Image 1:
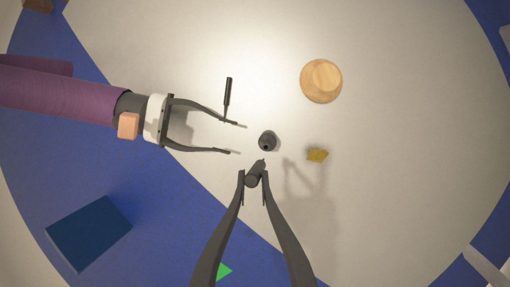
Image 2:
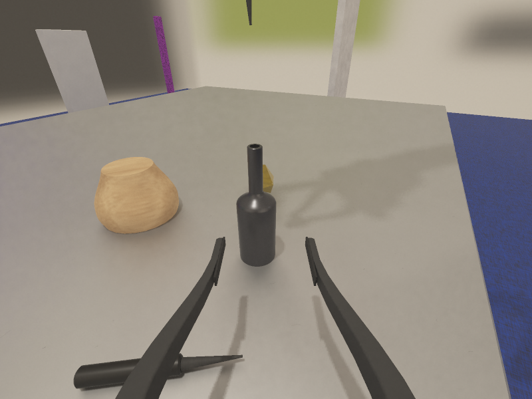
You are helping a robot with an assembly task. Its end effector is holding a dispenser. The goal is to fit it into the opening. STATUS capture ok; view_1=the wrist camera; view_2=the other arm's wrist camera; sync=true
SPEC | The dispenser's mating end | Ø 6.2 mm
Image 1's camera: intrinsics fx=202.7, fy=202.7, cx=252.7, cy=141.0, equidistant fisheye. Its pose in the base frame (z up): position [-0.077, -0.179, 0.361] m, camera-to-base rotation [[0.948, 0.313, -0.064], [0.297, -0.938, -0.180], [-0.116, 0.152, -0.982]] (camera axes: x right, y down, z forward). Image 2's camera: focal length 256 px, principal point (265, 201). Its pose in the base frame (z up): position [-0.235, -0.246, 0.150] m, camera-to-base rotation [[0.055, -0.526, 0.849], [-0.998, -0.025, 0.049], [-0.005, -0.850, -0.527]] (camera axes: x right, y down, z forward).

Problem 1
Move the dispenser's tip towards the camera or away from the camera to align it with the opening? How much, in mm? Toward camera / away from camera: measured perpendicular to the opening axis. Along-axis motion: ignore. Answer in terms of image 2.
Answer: 1 mm towards
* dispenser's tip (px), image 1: (263, 158)
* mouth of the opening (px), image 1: (265, 147)
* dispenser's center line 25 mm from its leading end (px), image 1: (261, 163)
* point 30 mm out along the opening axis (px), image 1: (264, 151)
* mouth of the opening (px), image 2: (254, 146)
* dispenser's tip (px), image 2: (250, 25)
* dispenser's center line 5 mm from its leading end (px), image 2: (249, 13)
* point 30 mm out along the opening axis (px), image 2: (253, 96)
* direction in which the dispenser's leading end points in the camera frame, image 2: [0.06, 0.82, 0.57]
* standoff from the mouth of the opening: 65 mm
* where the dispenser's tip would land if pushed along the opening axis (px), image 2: (254, 145)
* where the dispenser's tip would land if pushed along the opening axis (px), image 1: (266, 147)
